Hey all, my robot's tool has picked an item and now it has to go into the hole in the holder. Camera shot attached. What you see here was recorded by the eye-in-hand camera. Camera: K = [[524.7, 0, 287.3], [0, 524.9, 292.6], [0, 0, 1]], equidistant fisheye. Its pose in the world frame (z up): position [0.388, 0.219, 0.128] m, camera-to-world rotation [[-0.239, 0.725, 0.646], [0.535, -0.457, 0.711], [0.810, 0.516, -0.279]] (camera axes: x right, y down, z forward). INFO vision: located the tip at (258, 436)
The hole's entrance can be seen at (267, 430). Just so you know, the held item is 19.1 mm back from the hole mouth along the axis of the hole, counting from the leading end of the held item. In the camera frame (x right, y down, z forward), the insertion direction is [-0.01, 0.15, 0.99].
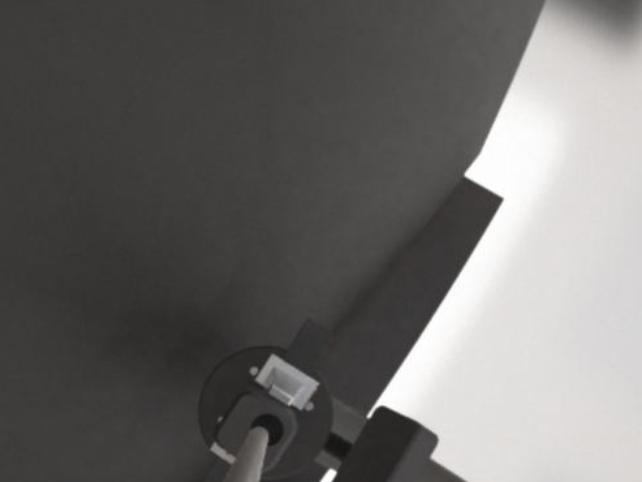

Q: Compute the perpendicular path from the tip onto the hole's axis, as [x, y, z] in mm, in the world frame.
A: [-0.6, 1.4, 1.8]
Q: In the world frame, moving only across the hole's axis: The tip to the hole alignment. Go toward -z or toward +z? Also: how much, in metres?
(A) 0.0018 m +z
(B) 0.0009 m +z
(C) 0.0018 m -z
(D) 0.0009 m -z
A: A
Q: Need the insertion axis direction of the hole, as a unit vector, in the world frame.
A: [0.75, 0.63, -0.21]
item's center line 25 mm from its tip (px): (255, 446)
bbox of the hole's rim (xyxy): [250, 413, 283, 446]
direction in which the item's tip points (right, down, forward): [-0.01, 0.15, 0.99]
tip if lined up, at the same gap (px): (265, 436)
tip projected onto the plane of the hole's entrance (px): (261, 430)
